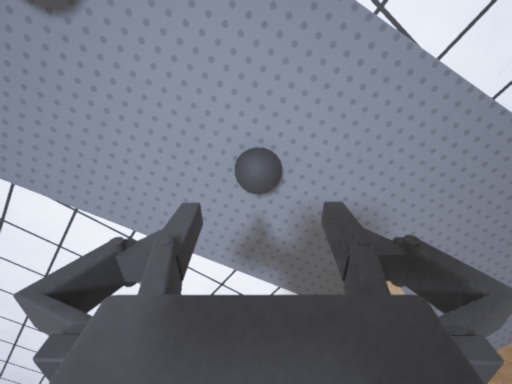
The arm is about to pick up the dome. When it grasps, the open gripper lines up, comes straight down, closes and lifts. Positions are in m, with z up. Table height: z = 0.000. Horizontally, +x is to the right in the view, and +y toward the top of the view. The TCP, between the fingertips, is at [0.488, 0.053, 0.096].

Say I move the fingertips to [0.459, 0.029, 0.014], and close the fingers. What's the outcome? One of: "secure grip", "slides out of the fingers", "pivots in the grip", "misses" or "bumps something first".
bumps something first

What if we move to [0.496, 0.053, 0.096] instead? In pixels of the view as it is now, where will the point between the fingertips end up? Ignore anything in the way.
[281, 213]

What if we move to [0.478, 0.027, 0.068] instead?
[243, 223]

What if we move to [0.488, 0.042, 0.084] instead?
[261, 218]

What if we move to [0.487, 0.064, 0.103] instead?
[261, 199]
